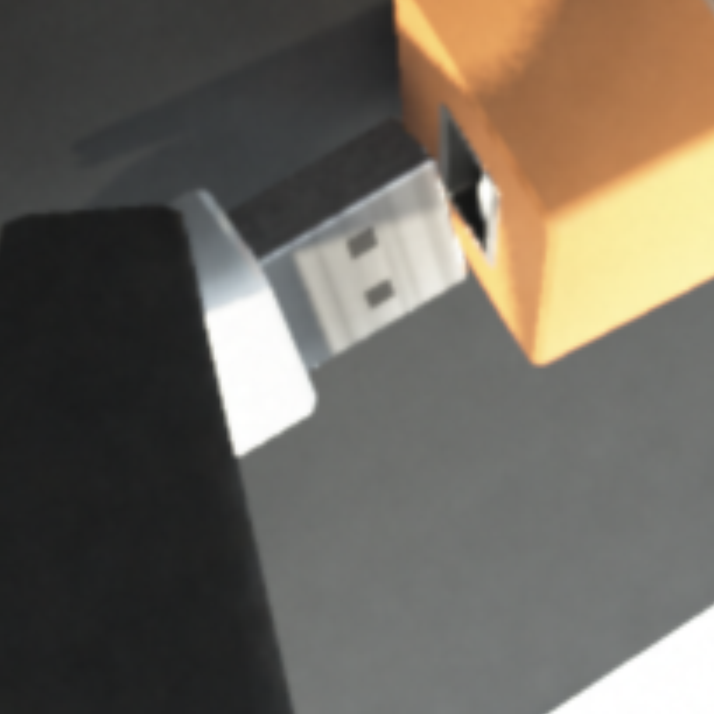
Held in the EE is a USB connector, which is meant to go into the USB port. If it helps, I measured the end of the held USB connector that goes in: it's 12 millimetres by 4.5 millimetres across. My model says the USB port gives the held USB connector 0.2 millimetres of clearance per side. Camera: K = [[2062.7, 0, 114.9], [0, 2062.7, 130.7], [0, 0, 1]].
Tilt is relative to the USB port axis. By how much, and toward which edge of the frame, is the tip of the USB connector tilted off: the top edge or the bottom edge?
3° toward the top edge

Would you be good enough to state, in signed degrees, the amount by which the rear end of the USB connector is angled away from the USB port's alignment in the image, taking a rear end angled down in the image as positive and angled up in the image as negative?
+3°
